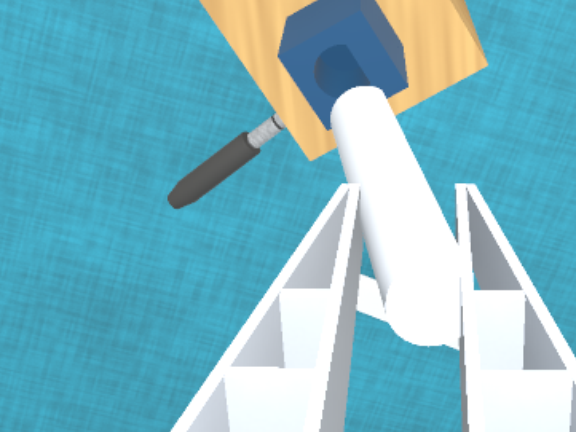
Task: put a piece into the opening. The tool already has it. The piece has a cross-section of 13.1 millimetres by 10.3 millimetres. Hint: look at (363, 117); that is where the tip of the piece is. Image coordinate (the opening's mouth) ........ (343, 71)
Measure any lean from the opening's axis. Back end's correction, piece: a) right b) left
b
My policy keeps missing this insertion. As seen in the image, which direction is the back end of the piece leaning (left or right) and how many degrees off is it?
Right, 8 degrees
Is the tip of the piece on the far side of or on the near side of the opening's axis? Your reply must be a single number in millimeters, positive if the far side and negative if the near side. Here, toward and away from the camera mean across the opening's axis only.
-2
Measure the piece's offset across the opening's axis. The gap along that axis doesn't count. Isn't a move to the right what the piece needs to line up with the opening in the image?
No
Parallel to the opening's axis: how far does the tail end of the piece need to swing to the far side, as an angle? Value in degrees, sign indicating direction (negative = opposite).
4
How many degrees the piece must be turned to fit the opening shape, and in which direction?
29° counterclockwise
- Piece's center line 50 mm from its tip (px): (416, 250)
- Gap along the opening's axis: 28 mm
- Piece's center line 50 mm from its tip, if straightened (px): (365, 275)
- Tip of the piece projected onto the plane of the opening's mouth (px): (363, 63)
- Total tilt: 9°
